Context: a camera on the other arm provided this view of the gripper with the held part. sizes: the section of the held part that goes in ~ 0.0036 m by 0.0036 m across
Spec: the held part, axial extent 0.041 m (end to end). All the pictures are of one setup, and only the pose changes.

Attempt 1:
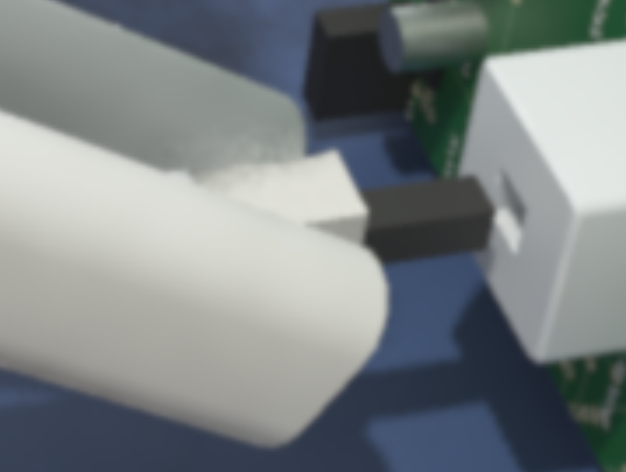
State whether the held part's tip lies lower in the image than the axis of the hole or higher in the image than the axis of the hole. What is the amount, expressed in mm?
0 mm
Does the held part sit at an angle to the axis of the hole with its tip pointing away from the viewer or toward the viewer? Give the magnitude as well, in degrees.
0 degrees
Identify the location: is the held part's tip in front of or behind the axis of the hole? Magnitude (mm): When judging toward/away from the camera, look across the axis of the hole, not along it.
0 mm
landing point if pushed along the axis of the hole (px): (507, 208)

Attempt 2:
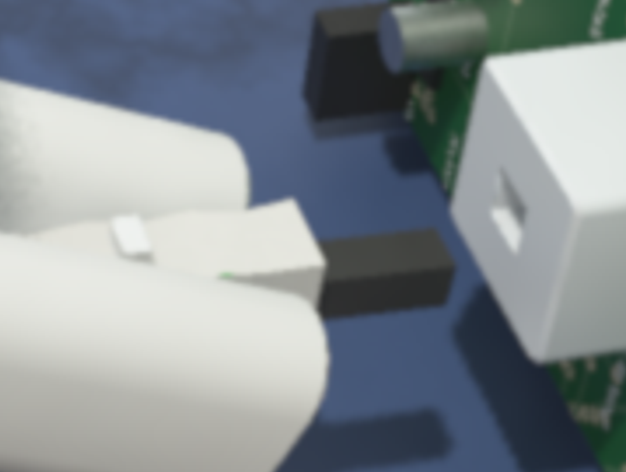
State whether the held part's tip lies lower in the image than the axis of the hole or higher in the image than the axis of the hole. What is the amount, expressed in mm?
lower, 3 mm
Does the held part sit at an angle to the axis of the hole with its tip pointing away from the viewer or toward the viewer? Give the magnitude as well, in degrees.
away, 2 degrees
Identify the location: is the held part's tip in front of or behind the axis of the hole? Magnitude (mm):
in front, 3 mm
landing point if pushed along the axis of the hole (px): (534, 253)

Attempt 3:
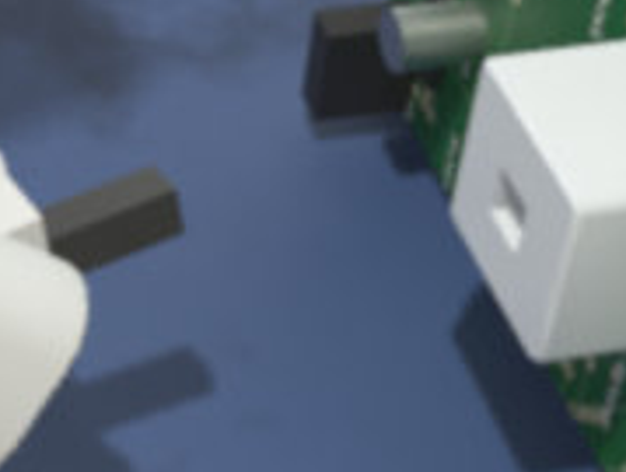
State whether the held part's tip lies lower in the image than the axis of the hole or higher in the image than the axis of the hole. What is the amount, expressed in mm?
higher, 4 mm
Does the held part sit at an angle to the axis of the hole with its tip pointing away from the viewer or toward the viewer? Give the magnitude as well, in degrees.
away, 2 degrees
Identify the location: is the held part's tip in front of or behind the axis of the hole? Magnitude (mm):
behind, 4 mm
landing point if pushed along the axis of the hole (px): (477, 156)

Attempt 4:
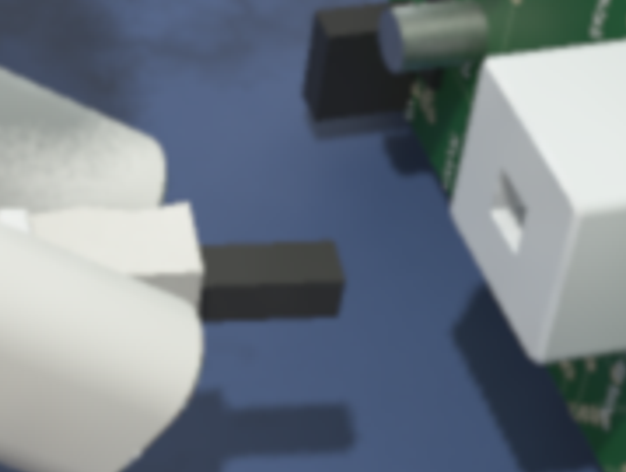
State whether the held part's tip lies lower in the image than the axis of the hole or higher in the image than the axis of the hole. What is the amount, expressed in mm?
lower, 3 mm
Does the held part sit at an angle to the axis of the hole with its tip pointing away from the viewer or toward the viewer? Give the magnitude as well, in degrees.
toward, 5 degrees
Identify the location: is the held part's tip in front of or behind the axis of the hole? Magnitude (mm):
behind, 1 mm
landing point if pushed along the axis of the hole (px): (512, 253)

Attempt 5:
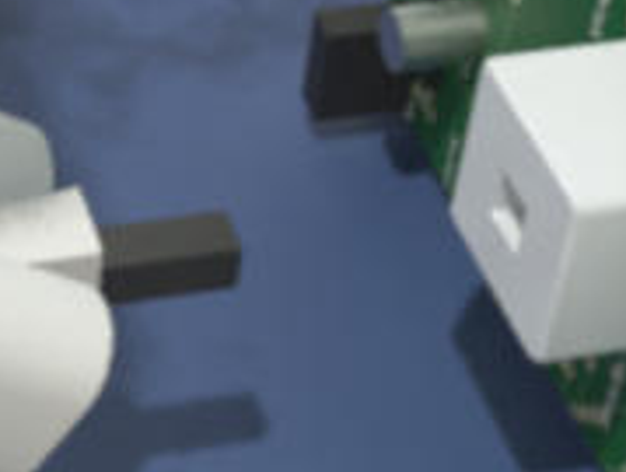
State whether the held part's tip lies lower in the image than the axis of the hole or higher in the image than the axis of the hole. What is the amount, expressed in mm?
0 mm
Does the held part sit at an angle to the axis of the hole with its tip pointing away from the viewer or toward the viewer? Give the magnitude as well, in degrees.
0 degrees
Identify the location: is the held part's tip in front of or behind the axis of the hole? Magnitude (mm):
0 mm
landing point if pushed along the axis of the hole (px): (508, 210)

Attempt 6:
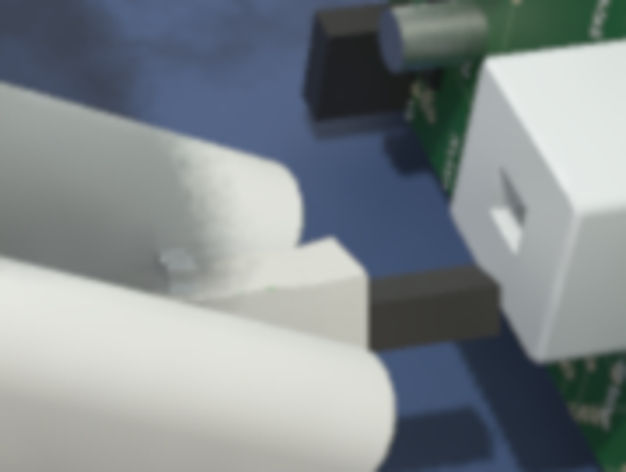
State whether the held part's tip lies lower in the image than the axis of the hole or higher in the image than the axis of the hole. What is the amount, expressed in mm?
lower, 6 mm
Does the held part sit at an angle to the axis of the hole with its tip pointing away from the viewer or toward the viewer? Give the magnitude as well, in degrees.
0 degrees
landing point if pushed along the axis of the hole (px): (517, 294)

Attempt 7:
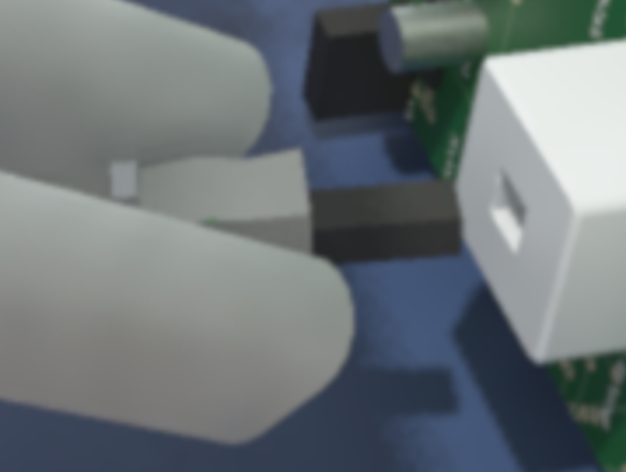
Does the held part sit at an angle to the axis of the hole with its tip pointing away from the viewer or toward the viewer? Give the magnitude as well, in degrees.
toward, 16 degrees
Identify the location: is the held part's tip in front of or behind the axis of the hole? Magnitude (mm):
in front, 1 mm
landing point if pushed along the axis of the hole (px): (515, 209)

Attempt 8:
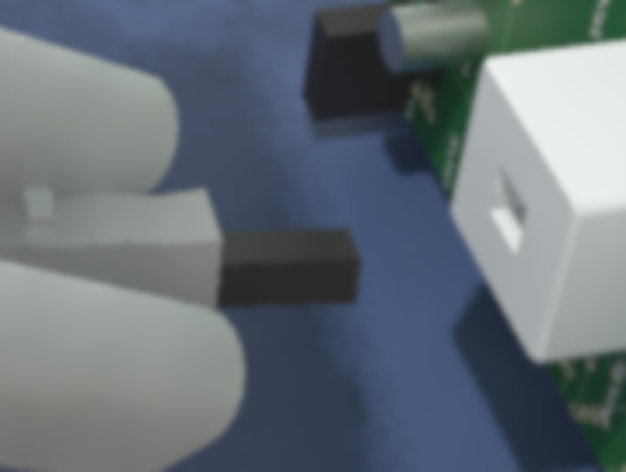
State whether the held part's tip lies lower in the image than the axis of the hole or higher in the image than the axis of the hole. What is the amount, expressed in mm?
lower, 2 mm
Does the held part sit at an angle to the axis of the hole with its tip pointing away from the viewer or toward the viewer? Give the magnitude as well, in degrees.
toward, 4 degrees
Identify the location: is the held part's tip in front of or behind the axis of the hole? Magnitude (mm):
behind, 3 mm
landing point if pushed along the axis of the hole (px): (494, 245)
